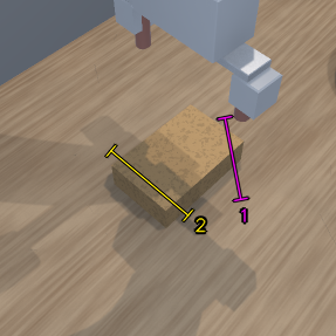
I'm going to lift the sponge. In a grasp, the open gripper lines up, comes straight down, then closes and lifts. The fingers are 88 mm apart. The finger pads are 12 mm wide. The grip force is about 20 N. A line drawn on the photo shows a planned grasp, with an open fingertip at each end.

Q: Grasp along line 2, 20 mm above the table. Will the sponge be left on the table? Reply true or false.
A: false
